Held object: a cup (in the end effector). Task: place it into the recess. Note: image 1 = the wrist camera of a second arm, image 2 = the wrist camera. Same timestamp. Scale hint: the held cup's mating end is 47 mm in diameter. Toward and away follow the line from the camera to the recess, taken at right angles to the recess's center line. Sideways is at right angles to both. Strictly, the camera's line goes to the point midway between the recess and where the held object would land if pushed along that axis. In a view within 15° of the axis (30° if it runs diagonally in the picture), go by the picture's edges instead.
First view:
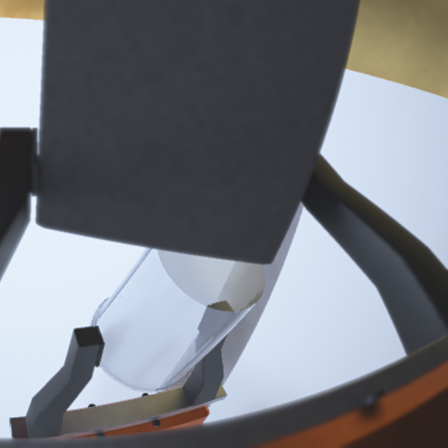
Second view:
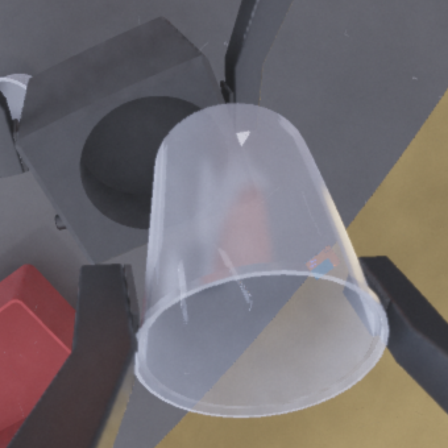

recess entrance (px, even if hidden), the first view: x=171, y=197
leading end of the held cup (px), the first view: x=213, y=257
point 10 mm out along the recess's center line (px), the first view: x=164, y=221
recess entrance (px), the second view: x=155, y=167
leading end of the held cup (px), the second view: x=233, y=171
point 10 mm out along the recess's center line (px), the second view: x=160, y=180
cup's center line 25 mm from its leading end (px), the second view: x=243, y=228
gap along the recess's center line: 22.7 mm
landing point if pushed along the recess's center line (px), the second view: x=213, y=140
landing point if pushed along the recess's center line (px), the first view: x=232, y=208
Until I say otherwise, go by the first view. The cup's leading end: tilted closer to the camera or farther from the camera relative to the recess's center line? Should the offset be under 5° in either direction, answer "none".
none
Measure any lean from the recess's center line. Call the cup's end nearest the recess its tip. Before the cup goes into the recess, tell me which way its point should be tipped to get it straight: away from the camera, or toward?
Away
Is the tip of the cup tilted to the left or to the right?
The tip is tilted to the right.
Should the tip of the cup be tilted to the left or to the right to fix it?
The tip should be tilted to the left.
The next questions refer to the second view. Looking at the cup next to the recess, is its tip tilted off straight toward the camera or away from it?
Its tip is tilted off toward the camera.
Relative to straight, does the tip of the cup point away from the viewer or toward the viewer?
toward
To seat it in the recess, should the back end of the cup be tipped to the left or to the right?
right
